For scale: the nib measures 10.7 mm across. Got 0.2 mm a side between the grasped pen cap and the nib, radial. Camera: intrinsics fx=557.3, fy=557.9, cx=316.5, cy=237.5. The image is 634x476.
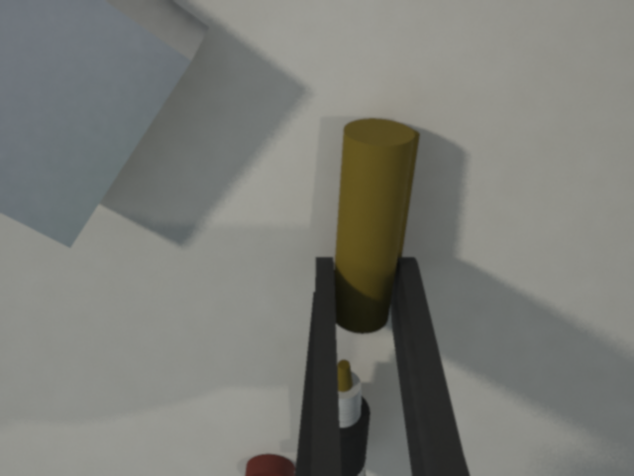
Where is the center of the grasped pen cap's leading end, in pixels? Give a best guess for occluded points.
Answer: (359, 314)
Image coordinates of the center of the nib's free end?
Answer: (343, 364)
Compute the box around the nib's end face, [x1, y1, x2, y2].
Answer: [337, 359, 350, 369]
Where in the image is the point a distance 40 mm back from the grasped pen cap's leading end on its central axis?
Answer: (375, 166)
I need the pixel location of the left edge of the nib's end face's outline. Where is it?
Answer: (337, 363)
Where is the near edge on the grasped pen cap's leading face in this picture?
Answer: (359, 334)
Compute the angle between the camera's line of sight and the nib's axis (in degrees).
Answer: 38 degrees
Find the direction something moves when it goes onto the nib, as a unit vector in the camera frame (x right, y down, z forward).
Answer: [0.00, 0.78, 0.63]
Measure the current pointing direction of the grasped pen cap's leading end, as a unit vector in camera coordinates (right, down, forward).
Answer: [-0.04, 0.84, 0.55]
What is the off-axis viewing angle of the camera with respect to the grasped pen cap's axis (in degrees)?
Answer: 49 degrees
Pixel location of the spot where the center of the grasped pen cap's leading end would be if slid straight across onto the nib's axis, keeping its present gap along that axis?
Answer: (346, 321)
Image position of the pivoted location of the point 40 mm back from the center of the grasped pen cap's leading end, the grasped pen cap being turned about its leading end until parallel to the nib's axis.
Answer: (369, 175)
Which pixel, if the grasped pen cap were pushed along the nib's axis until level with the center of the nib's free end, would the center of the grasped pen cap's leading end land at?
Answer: (356, 358)
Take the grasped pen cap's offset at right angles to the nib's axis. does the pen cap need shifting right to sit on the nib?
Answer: no
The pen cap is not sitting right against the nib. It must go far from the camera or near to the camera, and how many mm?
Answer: Near to the camera, by 2 mm.
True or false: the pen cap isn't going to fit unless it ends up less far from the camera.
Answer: True
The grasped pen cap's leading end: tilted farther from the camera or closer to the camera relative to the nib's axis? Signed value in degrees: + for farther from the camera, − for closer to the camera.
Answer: -6
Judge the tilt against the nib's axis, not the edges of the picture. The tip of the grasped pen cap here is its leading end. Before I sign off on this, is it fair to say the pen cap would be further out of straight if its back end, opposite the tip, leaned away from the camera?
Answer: Yes
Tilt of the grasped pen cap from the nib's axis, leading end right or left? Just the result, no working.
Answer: left
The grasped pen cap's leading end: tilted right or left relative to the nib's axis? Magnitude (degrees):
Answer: left, 2 degrees
